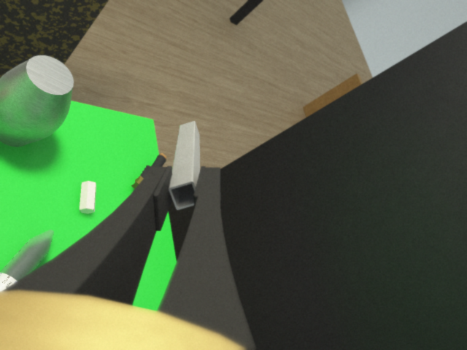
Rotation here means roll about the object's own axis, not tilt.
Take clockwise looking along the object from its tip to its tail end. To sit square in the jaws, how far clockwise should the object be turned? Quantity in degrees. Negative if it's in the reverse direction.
-16
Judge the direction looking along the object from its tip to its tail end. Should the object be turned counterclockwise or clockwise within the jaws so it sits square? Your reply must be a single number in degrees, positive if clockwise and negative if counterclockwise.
-16
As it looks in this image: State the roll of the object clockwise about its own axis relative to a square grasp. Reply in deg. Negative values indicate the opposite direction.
-16
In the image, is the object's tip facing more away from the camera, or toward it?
Away
